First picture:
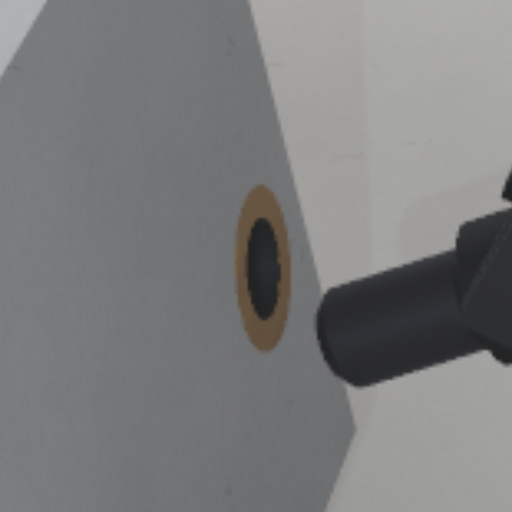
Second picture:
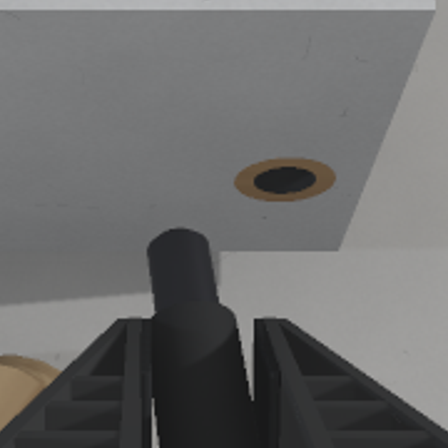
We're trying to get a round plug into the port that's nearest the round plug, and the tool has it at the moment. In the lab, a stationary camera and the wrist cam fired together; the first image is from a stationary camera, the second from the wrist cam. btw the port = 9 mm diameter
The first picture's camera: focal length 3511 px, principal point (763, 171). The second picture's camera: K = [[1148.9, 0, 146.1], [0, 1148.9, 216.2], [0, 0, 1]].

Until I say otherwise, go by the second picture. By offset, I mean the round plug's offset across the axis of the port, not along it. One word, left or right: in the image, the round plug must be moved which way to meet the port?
right
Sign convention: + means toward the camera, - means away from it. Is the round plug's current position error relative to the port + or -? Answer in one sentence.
The error is +.
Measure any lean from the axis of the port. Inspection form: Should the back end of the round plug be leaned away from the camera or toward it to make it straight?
The back end should be leaned 13.1° away from the camera.
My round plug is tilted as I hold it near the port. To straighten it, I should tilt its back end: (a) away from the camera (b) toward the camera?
a
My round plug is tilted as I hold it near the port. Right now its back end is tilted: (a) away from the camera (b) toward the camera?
b
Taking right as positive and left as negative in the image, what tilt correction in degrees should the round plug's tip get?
7.5°
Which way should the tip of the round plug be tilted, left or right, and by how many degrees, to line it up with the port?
Right, 7.5 degrees
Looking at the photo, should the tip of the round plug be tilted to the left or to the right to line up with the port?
To the right.
